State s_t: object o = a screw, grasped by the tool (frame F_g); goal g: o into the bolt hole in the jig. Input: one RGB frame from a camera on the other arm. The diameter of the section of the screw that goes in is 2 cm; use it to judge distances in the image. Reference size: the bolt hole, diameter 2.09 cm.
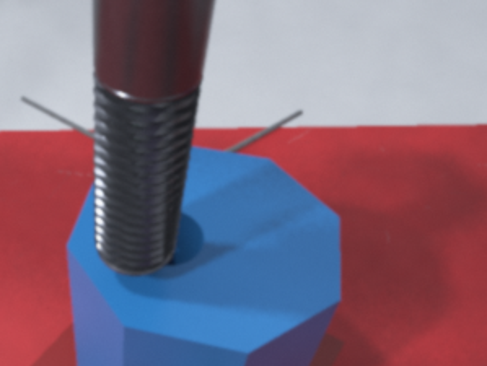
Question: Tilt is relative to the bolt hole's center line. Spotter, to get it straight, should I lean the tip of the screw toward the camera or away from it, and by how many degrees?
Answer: Toward the camera, 5.2°

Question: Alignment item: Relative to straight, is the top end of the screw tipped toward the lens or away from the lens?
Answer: The top end is tipped 5.2° toward the lens.

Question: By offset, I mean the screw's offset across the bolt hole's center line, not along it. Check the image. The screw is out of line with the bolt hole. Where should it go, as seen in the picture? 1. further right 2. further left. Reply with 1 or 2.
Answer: 1

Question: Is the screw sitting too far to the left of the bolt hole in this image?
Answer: Yes

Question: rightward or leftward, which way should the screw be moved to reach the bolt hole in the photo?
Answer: rightward

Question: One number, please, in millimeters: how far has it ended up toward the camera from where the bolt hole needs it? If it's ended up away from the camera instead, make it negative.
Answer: +11.4 mm
